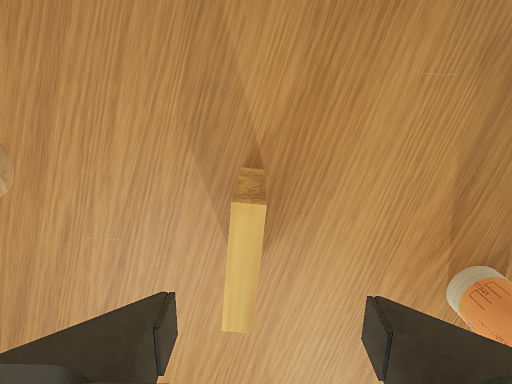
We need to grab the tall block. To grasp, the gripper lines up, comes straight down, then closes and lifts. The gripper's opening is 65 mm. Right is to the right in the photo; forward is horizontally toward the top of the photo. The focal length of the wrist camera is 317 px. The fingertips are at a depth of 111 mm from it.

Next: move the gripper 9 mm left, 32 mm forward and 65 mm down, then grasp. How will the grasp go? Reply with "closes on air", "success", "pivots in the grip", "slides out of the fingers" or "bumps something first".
success

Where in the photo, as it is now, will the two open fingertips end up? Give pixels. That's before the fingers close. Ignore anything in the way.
(186, 178) and (312, 180)

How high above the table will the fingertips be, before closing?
43 mm

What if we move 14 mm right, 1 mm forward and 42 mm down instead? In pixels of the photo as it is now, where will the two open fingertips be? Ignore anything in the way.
(228, 254) and (366, 256)

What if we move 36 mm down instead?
(196, 261) and (338, 264)

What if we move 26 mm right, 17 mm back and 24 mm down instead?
(253, 311) and (403, 315)
